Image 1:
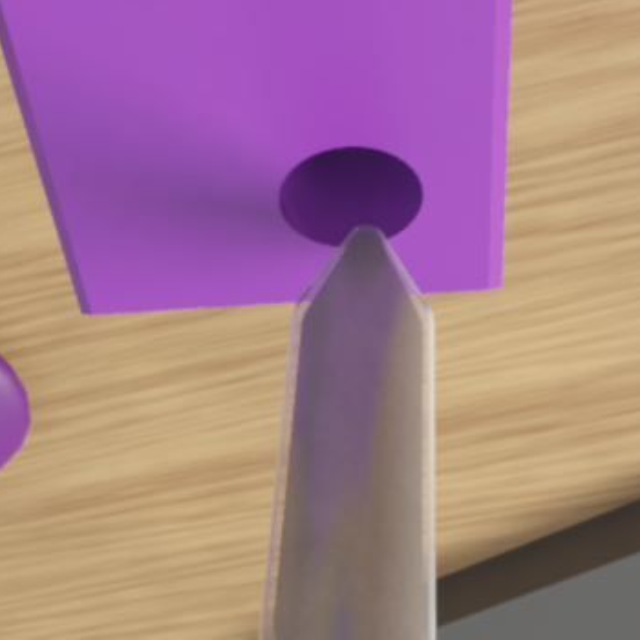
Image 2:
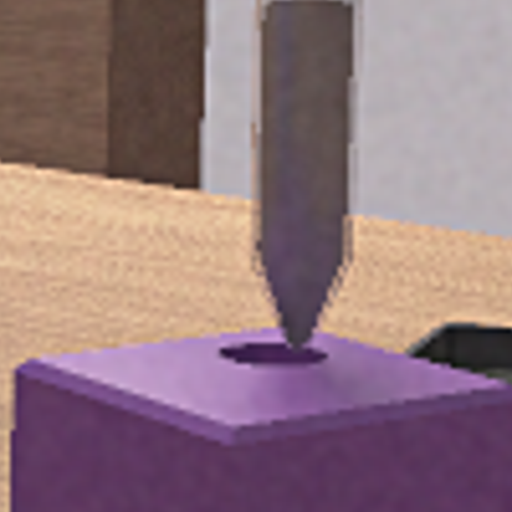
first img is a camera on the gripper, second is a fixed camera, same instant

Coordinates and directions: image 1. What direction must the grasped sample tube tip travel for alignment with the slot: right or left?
Left
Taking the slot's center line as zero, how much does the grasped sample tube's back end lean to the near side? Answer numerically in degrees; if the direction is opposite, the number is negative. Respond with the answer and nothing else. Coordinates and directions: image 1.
5
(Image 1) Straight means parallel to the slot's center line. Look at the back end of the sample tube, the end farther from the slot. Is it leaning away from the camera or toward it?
Toward it
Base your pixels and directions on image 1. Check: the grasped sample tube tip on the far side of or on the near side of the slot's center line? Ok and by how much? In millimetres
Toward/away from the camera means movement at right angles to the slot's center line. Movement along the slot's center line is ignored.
6 mm to the far side
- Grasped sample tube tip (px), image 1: (366, 237)
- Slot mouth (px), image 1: (350, 198)
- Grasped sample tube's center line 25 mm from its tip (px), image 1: (358, 399)
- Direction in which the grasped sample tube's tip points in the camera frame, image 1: [0.07, -0.66, 0.75]
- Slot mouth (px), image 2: (272, 354)
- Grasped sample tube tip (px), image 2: (298, 346)
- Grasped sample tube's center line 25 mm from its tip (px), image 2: (303, 188)
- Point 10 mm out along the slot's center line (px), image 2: (275, 289)
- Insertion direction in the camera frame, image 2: [-0.02, 0.96, 0.29]
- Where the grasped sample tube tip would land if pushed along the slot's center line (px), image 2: (298, 348)
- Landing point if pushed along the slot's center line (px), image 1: (366, 235)
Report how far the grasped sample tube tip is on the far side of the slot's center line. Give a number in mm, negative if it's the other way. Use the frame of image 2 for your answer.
5
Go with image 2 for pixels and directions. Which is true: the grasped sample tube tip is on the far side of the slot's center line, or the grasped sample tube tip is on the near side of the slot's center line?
Far side
